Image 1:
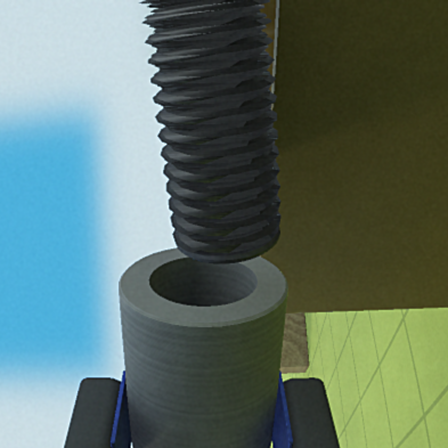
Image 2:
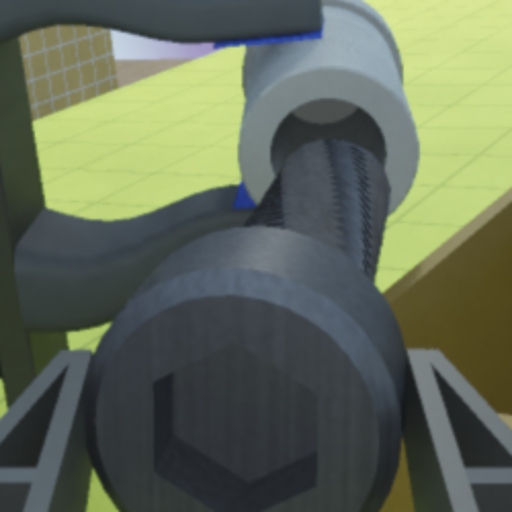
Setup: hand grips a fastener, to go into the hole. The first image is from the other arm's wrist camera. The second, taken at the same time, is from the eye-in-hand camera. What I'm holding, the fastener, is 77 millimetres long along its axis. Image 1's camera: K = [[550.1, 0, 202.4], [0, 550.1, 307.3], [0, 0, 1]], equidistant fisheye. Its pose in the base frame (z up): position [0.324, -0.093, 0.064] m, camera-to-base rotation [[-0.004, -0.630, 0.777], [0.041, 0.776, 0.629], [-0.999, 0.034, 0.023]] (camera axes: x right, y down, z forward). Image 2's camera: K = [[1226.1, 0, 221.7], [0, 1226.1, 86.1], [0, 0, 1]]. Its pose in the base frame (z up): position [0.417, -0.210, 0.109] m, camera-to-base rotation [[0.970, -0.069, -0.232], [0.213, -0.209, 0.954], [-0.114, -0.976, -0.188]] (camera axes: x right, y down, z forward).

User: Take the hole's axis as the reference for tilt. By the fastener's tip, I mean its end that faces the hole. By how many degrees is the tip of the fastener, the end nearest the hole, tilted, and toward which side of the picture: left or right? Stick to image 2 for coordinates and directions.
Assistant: 7° to the right
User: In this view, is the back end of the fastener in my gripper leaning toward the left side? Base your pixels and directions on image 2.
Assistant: Yes
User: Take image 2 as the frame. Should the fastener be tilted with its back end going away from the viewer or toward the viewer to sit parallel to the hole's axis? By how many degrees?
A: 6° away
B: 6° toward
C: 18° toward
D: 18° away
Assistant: A
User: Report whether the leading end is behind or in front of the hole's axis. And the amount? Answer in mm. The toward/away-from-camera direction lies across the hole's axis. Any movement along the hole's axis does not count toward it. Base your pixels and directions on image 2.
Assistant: behind, 3.5 mm
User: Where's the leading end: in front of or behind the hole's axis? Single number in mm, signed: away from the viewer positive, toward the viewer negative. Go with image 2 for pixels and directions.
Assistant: 3.5
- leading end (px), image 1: [227, 237]
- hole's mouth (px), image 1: [203, 279]
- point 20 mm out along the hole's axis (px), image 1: [204, 149]
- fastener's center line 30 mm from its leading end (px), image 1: [207, 29]
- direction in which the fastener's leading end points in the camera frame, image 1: [0.10, 0.80, 0.60]
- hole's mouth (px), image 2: [328, 154]
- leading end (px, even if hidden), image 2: [333, 193]
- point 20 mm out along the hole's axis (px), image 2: [332, 201]
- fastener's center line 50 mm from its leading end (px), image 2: [283, 313]
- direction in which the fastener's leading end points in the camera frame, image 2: [0.18, -0.15, 0.97]
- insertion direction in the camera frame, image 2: [0.06, -0.24, 0.97]
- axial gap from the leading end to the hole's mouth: 6.9 mm
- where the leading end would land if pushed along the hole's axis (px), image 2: [331, 177]
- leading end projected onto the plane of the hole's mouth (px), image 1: [226, 278]
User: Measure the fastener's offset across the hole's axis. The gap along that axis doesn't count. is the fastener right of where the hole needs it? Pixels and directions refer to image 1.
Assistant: yes
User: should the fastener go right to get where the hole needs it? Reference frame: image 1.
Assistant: no
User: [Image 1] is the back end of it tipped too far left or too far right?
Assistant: left
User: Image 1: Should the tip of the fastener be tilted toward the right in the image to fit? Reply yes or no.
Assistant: no
